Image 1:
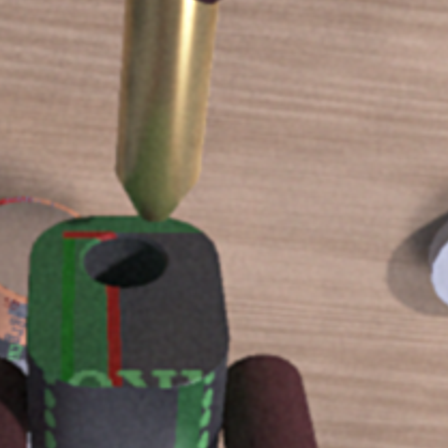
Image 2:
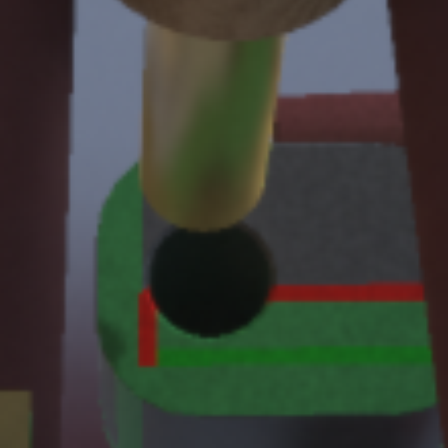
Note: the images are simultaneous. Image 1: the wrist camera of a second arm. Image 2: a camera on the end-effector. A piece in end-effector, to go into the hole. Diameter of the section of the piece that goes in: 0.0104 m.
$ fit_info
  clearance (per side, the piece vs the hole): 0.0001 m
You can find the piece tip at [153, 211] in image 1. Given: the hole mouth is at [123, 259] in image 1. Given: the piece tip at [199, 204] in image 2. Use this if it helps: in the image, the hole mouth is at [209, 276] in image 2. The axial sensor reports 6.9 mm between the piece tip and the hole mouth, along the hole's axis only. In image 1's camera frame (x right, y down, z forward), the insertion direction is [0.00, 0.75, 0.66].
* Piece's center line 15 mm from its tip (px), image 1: [162, 109]
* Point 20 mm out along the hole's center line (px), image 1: [127, 126]
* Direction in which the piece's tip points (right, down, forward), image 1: [-0.03, 0.73, 0.68]
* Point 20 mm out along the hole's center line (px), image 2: [214, 181]
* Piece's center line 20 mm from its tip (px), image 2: [209, 94]
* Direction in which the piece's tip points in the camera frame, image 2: [-0.03, 0.57, 0.82]
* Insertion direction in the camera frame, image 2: [-0.01, 0.54, 0.84]
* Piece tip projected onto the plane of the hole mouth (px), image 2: [197, 236]
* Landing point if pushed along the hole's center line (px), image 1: [151, 254]

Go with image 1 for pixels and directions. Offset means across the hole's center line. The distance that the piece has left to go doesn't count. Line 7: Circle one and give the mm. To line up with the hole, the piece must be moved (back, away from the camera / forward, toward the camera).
Forward, toward the camera, 1.2 mm

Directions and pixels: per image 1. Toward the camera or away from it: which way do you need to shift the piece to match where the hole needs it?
Toward

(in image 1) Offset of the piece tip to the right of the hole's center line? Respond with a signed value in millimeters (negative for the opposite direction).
3.6

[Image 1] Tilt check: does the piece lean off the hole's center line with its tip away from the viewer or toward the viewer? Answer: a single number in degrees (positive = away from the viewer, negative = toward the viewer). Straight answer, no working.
1

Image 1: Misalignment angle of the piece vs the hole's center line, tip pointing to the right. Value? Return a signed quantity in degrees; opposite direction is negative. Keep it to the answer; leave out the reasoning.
-2

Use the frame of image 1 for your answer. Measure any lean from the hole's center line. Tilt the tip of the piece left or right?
Right
